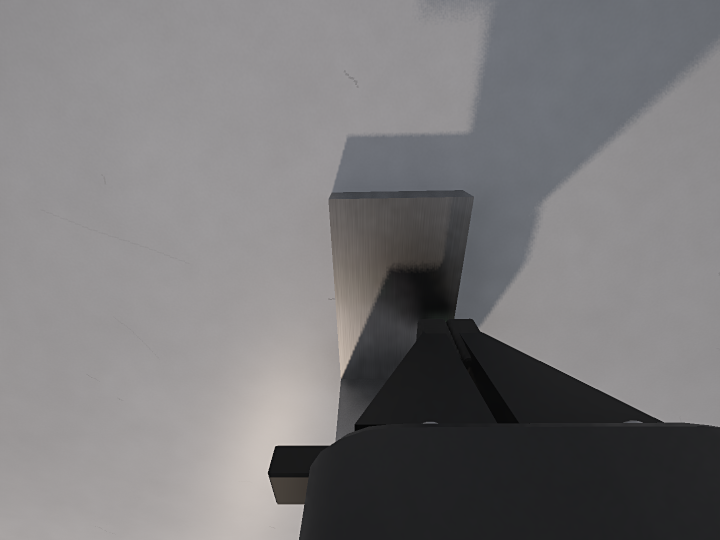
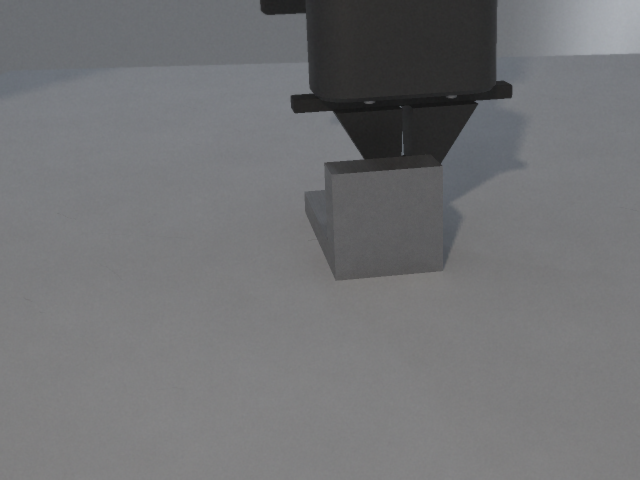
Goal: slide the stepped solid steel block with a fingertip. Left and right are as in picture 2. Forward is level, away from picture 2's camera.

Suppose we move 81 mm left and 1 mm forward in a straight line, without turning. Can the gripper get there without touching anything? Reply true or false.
true
